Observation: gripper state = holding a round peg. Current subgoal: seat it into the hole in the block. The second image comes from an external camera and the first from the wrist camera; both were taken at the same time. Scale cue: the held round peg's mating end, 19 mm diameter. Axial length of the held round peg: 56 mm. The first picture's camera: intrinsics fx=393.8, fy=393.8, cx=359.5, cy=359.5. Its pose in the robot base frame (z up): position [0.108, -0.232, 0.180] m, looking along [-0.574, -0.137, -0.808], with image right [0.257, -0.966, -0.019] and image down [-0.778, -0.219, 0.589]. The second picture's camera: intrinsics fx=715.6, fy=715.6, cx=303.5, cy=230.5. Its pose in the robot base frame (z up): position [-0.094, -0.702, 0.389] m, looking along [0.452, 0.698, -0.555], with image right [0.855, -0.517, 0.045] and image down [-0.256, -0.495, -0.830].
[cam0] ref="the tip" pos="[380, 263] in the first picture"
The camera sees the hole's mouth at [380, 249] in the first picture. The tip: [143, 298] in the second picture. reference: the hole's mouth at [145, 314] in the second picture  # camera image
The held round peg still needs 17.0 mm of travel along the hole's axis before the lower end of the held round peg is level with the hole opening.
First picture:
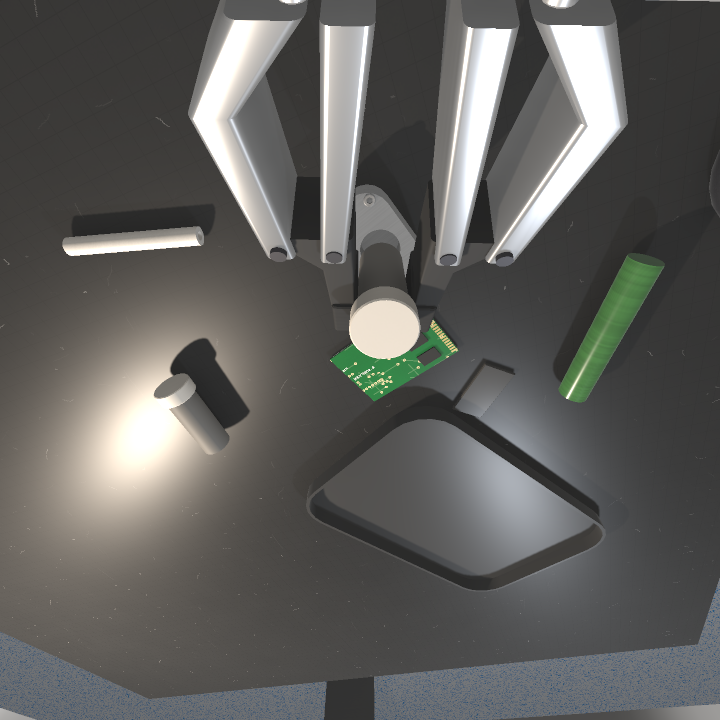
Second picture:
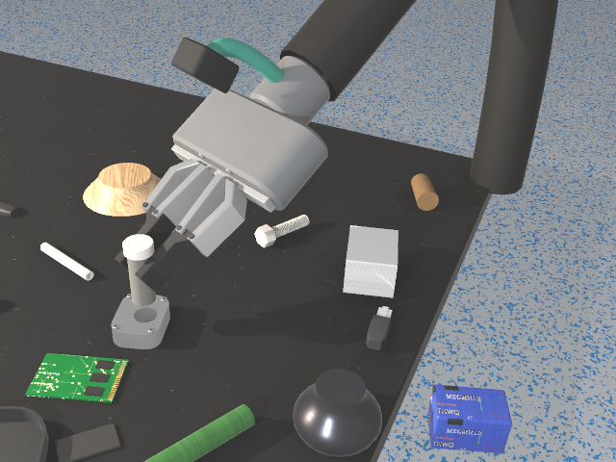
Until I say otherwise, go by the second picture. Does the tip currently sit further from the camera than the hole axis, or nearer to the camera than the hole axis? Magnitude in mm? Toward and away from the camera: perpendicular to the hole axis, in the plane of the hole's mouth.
0 mm
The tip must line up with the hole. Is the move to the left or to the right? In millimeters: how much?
0 mm
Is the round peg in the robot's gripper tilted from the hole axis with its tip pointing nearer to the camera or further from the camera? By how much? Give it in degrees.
0°
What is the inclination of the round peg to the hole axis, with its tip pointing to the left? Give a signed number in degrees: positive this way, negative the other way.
0
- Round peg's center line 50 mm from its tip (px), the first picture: [384, 321]
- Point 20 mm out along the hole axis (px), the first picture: [381, 266]
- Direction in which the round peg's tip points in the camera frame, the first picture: [0.02, -0.59, 0.81]
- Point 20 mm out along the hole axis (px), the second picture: [143, 296]
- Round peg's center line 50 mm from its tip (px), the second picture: [138, 248]
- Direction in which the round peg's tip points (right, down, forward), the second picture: [-0.04, 0.83, 0.55]
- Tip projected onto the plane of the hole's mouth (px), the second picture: [145, 314]
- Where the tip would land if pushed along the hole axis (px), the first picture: [380, 249]
